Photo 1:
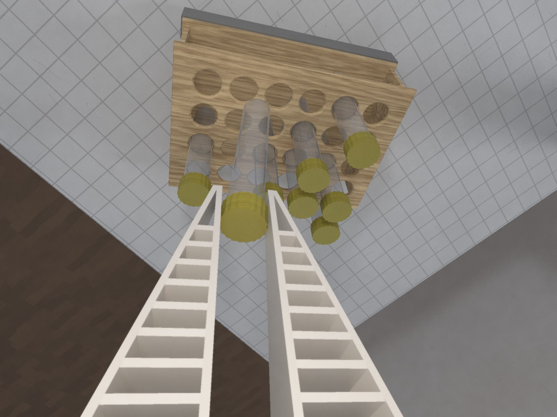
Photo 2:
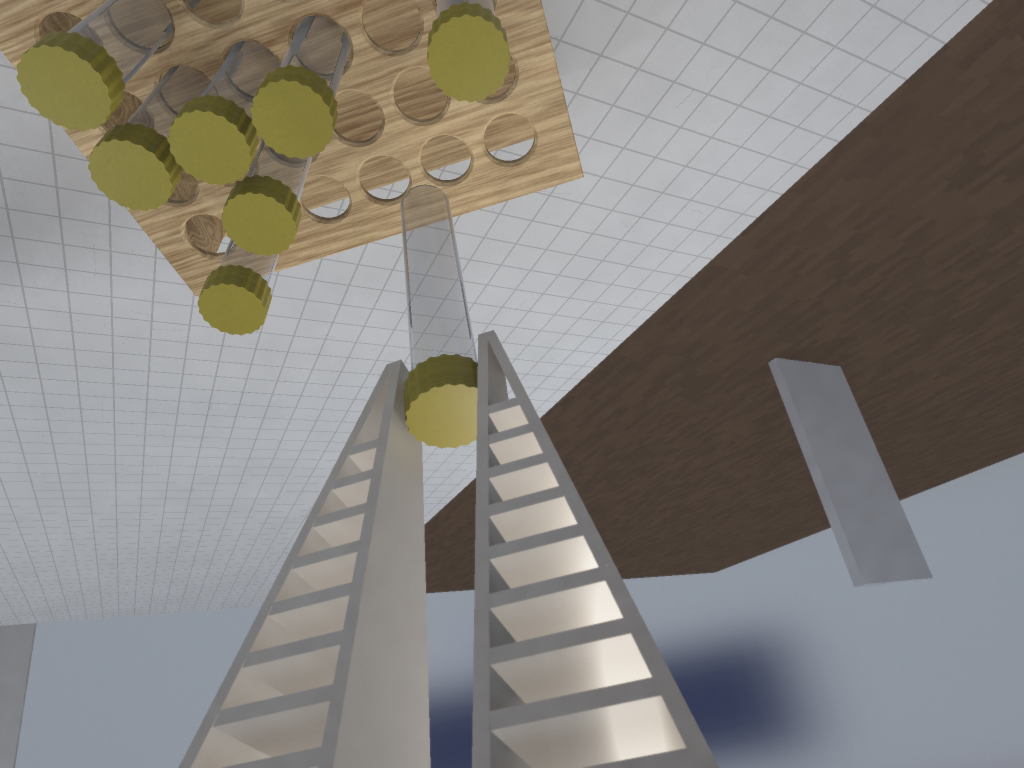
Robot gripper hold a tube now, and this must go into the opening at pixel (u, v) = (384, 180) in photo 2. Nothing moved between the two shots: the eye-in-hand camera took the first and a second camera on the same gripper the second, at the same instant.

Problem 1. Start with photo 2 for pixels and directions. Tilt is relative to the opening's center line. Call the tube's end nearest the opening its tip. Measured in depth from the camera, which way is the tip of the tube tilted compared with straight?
Away from the camera
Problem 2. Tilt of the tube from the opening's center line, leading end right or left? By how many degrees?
Left, 4 degrees
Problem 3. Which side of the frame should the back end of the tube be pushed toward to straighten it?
Left
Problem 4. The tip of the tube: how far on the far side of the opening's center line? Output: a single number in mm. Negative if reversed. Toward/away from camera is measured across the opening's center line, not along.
-5.9
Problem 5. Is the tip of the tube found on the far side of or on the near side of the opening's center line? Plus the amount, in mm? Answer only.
Near side, 5.9 mm
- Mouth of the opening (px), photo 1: (278, 97)
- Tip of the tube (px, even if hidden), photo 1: (256, 110)
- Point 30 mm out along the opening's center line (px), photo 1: (282, 122)
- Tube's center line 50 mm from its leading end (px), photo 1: (250, 161)
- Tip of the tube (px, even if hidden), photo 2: (425, 206)
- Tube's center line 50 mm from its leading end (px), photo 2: (436, 300)
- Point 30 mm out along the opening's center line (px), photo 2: (377, 228)
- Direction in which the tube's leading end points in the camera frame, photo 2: [-0.15, -0.67, 0.73]
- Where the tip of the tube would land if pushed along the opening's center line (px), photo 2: (426, 170)
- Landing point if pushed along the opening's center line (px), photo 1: (255, 91)
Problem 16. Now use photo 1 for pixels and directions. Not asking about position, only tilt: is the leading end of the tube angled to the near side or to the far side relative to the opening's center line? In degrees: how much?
Far side, 1 degree
